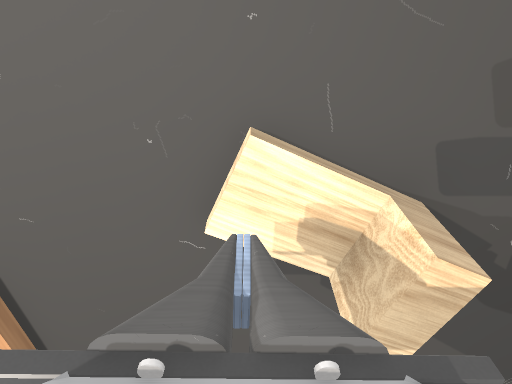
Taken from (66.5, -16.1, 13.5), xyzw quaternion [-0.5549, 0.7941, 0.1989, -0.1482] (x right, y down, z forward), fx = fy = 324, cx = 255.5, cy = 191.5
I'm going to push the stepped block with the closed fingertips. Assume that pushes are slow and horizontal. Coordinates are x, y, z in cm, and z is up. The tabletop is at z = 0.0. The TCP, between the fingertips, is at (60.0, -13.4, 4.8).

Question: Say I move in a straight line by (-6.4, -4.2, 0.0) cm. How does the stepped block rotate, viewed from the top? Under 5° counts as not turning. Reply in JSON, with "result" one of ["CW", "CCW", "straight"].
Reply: {"result": "CCW"}

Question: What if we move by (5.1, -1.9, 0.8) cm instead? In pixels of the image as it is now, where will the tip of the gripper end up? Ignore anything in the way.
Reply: (242, 90)

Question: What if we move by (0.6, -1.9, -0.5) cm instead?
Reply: (291, 210)

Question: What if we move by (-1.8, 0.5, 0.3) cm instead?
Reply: (249, 295)

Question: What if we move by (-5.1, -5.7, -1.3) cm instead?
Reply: (413, 281)

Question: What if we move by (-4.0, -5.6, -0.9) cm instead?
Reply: (412, 270)

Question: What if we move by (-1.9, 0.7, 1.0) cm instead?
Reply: (244, 313)

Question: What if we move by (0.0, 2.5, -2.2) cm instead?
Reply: (188, 231)

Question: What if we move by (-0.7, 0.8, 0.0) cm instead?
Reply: (229, 269)
